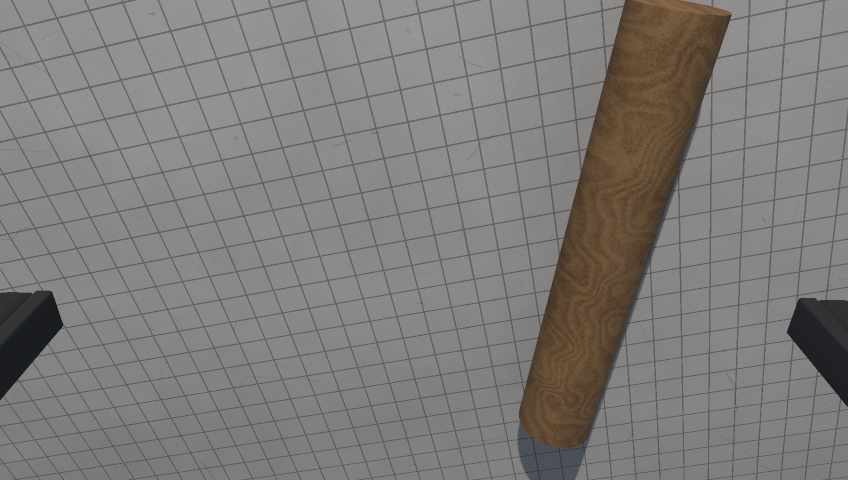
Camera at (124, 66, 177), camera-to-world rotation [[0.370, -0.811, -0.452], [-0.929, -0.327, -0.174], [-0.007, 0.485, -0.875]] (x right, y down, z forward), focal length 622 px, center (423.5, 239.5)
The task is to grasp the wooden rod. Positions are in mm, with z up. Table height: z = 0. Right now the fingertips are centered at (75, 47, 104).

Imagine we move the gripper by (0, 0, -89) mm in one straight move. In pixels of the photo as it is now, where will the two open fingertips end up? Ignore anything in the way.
(231, 115) and (621, 118)

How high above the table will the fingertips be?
14 mm

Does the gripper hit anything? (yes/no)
yes
